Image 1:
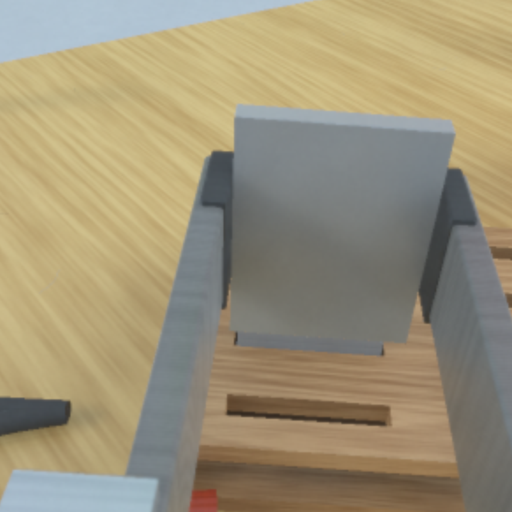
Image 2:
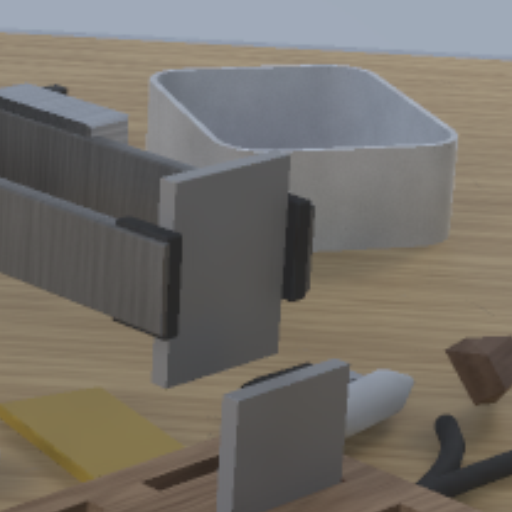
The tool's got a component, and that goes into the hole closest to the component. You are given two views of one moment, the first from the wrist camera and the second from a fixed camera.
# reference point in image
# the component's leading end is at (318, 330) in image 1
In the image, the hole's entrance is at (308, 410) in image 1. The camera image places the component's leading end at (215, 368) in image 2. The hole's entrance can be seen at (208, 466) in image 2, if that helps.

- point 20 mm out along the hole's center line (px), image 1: (315, 352)
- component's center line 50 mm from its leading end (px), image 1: (343, 126)
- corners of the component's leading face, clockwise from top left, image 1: (231, 316), (403, 328), (405, 344), (229, 331)
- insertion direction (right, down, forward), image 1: [-0.06, 0.77, 0.63]
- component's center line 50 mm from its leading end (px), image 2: (226, 172)
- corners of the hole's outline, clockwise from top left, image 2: (139, 482), (254, 442), (274, 450), (159, 491)
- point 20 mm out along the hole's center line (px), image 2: (212, 392)
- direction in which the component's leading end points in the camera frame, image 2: [-0.03, 0.92, 0.39]
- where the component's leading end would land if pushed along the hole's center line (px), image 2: (210, 466)
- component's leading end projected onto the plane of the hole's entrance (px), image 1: (308, 408)

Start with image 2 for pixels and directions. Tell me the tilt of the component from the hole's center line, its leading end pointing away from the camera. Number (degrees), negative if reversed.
0
